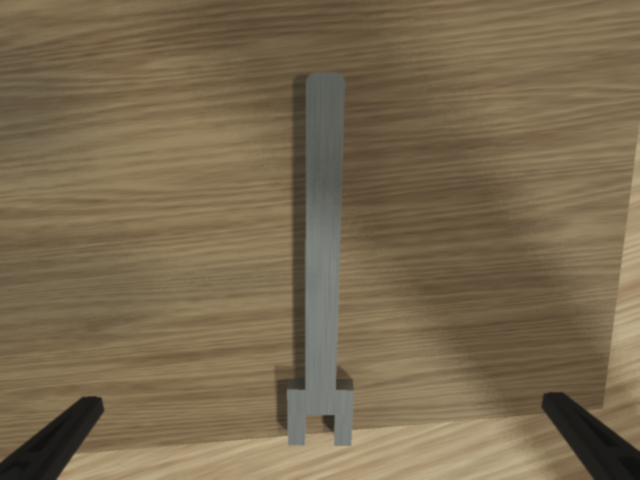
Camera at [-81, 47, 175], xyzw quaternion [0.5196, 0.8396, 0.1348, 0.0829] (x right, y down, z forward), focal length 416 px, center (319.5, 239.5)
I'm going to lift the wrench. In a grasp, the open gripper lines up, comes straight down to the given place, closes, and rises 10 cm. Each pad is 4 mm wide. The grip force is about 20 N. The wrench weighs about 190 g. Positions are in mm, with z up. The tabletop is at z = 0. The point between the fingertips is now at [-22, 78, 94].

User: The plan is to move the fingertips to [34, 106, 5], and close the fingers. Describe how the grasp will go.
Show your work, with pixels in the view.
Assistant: Open fingertips: [215, 384] and [427, 382]
Their height above the table: 5 mm
Way in: clear.
The fingers overlap it by 4 mm from their tips.
Width at the pads: 31 mm
Once gripped, the pads press on it head-on.
Weight: about 190 g
Center of mass: [321, 299], 46 mm horizontally from the middle of where it's gripped
The pads can hold that.
Answer: It's held firmly, and lifts cleanly.

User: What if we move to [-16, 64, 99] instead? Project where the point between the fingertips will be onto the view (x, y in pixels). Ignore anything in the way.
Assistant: [255, 413]

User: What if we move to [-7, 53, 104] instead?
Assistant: [186, 444]

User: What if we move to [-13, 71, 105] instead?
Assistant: [274, 457]

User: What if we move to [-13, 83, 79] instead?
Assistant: [324, 395]

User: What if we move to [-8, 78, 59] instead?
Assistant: [302, 359]

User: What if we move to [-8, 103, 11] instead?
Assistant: [359, 318]

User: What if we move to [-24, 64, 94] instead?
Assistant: [274, 373]
